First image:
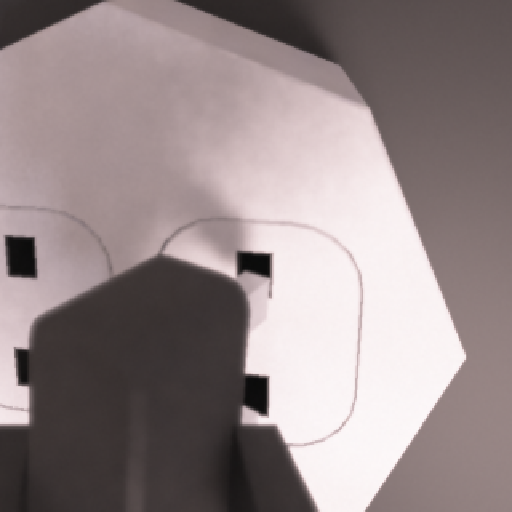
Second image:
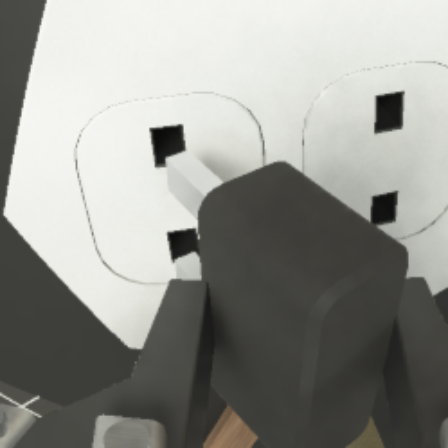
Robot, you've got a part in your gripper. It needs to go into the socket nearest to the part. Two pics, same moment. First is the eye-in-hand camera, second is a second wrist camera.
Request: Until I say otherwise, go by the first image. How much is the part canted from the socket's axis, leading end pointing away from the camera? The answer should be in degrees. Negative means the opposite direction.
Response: +4

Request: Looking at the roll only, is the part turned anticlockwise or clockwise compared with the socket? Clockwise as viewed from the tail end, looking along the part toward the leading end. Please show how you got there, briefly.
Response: Across its leading end, its midline runs from (240,355) to (264,365)
Matched to the socket, that would run from (240,356) to (264,364)
So it's rolled about 2° clockwise
Final answer: clockwise

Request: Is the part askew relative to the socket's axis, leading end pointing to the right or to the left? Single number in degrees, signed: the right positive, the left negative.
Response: +25
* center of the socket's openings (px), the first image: (253,336)
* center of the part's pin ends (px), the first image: (251,360)
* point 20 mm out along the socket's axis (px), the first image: (249,419)
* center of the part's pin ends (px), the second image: (180,221)
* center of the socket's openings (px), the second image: (176,199)
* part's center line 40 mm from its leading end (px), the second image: (344,380)
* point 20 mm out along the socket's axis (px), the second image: (189,274)
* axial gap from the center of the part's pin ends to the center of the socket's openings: 6.6 mm
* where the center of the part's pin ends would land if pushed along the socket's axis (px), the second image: (176,199)
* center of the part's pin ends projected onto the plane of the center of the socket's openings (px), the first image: (253,336)

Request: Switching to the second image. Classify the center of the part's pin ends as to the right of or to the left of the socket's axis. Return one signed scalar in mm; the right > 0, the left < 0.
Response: 0.0
